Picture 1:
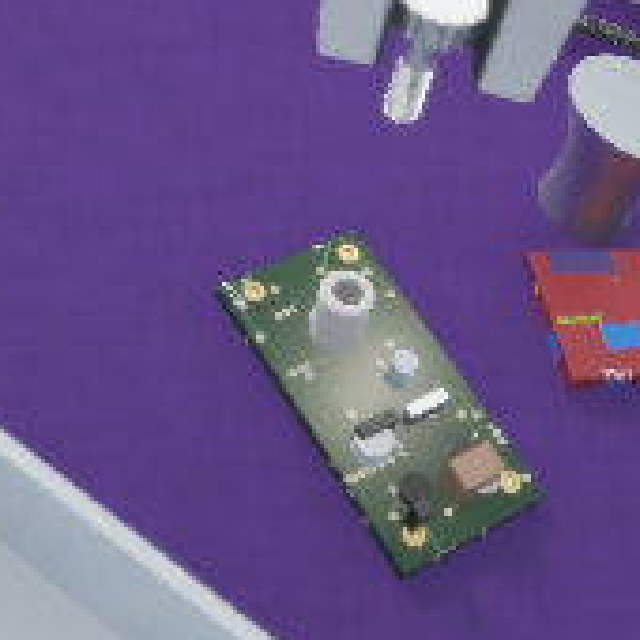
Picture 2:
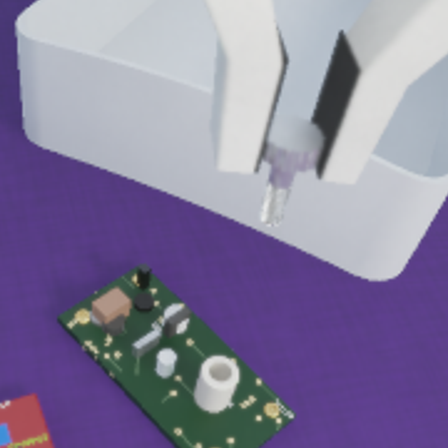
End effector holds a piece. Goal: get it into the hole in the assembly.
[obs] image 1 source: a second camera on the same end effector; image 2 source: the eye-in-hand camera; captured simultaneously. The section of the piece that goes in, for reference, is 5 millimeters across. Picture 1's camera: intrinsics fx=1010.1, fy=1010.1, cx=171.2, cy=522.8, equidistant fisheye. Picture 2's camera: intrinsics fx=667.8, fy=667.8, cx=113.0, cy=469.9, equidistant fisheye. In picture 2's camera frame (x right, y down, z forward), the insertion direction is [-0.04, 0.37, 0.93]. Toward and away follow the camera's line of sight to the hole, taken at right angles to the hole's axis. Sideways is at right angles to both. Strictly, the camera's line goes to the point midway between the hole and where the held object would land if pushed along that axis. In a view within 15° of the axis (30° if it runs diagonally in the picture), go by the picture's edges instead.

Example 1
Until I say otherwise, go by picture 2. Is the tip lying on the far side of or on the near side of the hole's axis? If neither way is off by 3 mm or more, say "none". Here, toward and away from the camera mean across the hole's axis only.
Far side
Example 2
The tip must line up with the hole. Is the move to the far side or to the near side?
Near side
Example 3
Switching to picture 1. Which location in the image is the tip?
(399, 111)
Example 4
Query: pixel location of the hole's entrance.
(348, 291)
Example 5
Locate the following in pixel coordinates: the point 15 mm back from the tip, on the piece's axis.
(426, 36)
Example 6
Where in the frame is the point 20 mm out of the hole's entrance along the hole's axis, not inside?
(369, 226)
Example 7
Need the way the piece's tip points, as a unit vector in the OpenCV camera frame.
[-0.06, 0.33, 0.94]
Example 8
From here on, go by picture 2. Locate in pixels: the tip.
(270, 218)
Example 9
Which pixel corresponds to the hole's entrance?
(220, 371)
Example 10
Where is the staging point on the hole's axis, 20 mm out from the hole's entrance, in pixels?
(235, 330)
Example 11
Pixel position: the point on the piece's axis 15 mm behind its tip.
(284, 164)
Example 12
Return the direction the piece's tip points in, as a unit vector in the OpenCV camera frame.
[-0.01, 0.40, 0.92]
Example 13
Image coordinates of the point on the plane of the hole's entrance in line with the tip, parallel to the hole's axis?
(225, 352)
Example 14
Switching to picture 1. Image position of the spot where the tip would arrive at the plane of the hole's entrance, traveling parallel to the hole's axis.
(335, 316)
